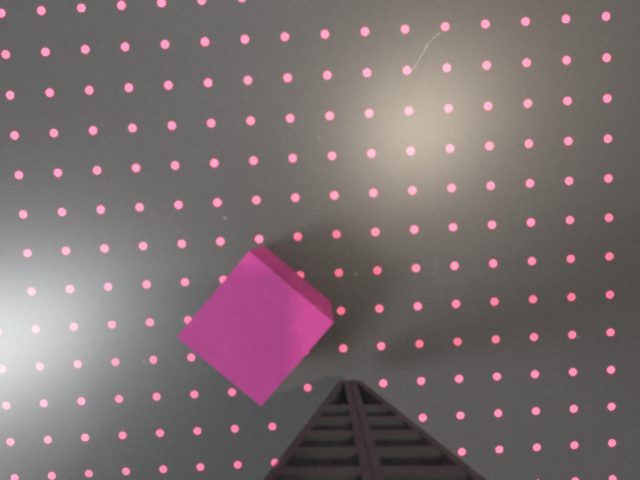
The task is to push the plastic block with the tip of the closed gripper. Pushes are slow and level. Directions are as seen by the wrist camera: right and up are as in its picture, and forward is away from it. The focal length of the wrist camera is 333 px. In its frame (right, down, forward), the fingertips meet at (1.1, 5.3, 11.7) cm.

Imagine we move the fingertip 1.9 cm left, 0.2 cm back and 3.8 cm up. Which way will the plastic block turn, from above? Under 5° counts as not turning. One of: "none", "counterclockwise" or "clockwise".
counterclockwise

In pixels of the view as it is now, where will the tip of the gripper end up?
(294, 281)

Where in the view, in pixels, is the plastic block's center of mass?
(262, 317)

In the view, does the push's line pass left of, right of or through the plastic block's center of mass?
Right of it
